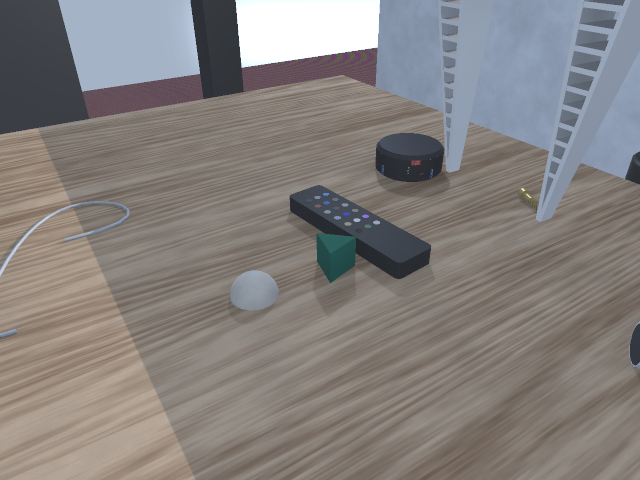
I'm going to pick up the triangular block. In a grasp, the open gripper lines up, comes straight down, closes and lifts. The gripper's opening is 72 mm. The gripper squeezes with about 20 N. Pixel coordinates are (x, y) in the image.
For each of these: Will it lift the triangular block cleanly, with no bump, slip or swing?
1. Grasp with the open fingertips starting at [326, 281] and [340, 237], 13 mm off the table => Yes
